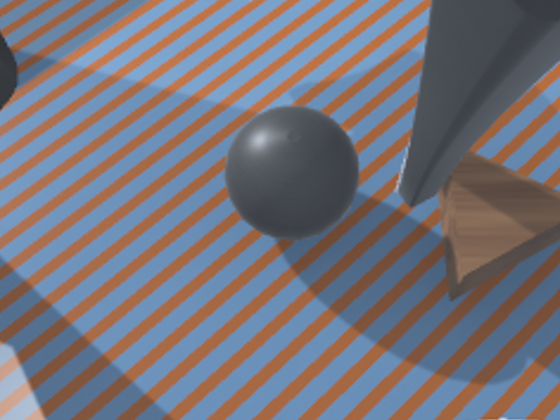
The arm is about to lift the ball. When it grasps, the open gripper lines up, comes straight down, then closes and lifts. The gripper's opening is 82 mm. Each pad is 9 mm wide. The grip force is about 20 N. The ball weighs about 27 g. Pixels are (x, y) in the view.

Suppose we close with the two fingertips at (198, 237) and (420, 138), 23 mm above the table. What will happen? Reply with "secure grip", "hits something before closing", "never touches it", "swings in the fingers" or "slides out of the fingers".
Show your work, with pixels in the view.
Way in: clear.
The fingers overlap it by 21 mm from their tips.
Width at the pads: 42 mm
Once gripped, the pads press on it about 10° from head-on.
Weight: about 27 g
Center of mass: (291, 172), 8 mm horizontally from the middle of where it's gripped
The pads can hold that.
Answer: secure grip
